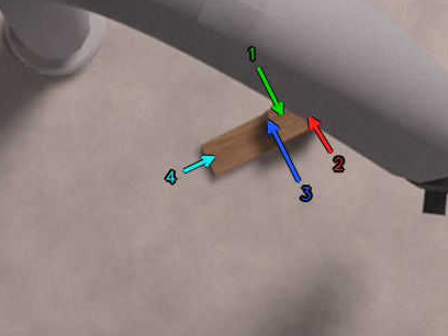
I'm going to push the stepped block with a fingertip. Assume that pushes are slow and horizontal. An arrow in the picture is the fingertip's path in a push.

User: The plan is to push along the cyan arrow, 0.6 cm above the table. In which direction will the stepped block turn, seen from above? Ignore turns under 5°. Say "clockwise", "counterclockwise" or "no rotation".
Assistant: no rotation
